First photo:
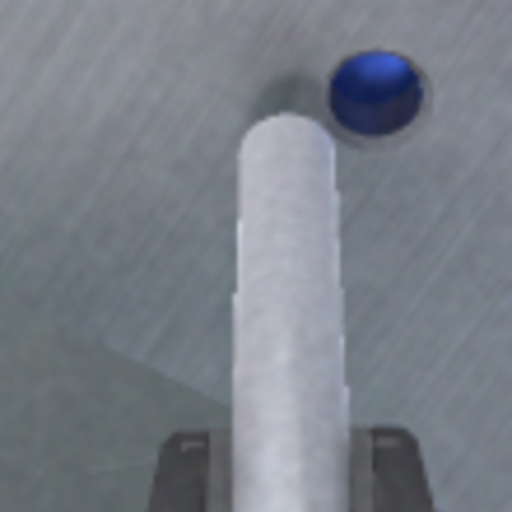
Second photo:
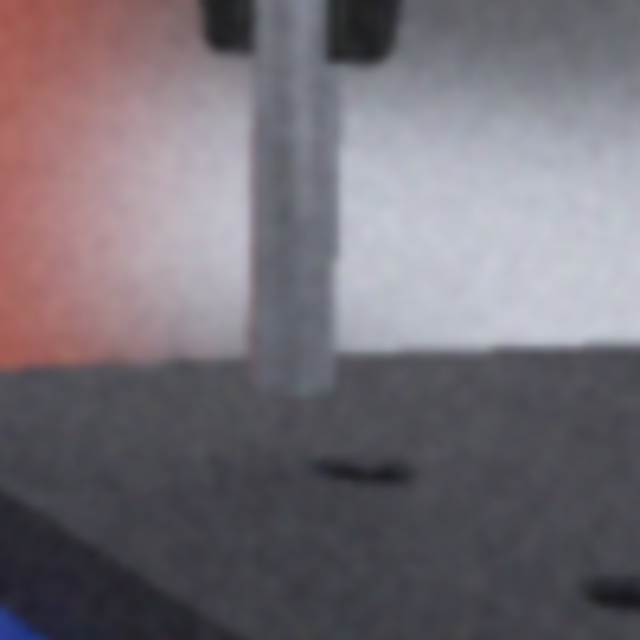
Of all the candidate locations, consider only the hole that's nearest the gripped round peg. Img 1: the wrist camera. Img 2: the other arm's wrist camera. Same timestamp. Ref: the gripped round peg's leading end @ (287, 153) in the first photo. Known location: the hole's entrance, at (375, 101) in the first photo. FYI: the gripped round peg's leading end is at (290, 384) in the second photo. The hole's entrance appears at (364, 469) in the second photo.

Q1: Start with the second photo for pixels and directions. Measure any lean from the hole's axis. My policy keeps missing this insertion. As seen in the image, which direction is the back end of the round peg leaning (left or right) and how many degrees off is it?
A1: Left, 2 degrees
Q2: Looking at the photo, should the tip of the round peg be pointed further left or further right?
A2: It should be pointed further left.
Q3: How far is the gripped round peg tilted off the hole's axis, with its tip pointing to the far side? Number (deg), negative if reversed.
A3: +4
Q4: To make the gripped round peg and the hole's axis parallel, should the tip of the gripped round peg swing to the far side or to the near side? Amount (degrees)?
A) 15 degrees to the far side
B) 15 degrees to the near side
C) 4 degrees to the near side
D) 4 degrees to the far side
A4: C
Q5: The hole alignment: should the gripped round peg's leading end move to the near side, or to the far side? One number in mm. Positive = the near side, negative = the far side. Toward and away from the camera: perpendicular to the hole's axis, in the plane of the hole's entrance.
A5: +3.3
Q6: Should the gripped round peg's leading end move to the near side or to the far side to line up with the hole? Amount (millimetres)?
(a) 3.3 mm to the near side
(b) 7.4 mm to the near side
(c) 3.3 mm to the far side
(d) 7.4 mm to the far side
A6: a
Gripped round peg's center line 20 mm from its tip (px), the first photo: (289, 333)
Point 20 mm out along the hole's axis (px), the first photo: (390, 246)
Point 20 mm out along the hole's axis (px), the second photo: (379, 252)
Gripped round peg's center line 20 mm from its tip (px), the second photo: (295, 169)
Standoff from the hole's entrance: 6.8 mm
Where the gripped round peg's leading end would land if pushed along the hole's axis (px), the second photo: (286, 456)
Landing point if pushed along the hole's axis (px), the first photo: (287, 107)
